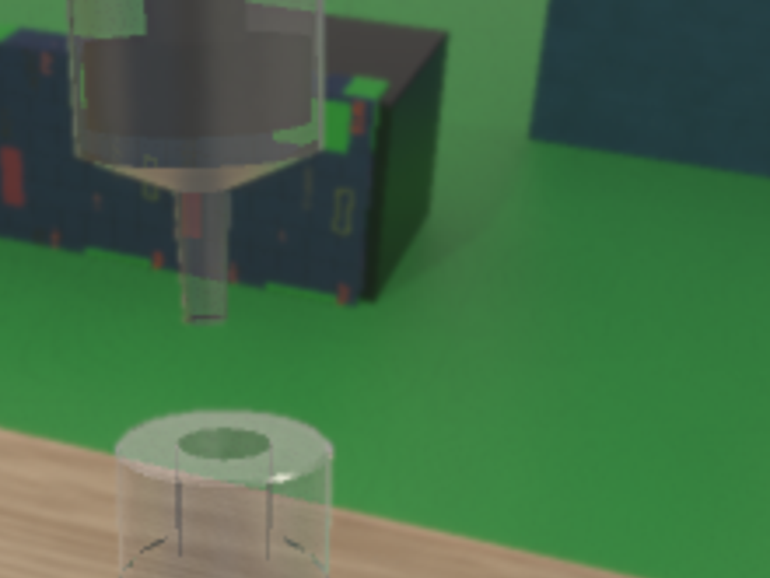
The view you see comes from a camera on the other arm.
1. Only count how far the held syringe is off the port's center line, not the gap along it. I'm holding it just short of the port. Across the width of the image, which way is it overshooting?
To the left.
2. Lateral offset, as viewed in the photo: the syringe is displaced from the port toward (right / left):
Left
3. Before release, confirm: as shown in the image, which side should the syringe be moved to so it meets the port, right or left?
Right
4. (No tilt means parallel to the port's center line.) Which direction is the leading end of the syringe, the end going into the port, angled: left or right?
right
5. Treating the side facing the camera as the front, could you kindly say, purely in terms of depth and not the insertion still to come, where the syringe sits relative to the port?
In front of it
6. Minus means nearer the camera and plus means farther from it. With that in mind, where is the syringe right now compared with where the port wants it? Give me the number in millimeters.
-7.8 mm
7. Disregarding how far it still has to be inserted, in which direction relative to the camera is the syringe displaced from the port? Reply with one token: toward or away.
toward
